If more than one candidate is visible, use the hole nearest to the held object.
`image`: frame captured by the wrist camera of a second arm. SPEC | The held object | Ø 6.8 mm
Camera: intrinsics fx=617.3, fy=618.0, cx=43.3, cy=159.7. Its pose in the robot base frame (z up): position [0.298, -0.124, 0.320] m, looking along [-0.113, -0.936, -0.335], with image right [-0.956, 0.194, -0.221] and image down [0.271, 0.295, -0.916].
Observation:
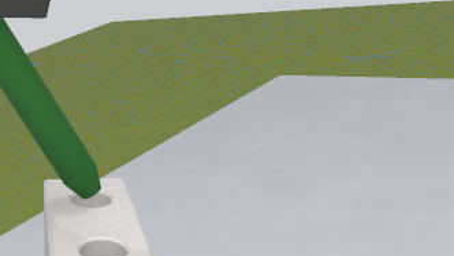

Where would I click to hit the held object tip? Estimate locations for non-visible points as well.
[91, 192]

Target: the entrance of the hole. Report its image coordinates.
[90, 198]

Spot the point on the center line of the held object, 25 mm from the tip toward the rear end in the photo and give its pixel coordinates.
[17, 77]

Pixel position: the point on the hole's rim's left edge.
[70, 197]

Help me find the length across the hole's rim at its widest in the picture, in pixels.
40 px

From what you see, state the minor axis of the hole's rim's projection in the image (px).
17 px

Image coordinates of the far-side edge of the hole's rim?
[91, 189]

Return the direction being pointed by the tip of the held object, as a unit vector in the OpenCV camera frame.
[0.53, 0.80, 0.27]

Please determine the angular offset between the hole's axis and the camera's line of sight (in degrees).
65 degrees

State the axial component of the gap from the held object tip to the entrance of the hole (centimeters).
0.17 cm

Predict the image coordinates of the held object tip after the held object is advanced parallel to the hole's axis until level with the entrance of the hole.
[91, 201]

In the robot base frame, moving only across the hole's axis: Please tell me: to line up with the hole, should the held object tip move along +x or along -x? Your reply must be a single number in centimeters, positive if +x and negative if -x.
-0.02

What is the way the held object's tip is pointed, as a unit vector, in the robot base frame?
[-0.32, 0.08, -0.94]

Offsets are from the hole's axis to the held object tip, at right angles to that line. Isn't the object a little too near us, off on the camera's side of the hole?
Yes

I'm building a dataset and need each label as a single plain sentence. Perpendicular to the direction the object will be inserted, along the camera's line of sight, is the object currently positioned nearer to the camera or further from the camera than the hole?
It is positioned nearer to the camera.

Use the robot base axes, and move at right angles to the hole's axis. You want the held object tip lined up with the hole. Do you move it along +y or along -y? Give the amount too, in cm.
-y, 0.13 cm

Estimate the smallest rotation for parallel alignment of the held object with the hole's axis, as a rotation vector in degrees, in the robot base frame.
[-9, -31, 0]

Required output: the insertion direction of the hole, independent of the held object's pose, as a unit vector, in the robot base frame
[0.20, -0.06, -0.98]
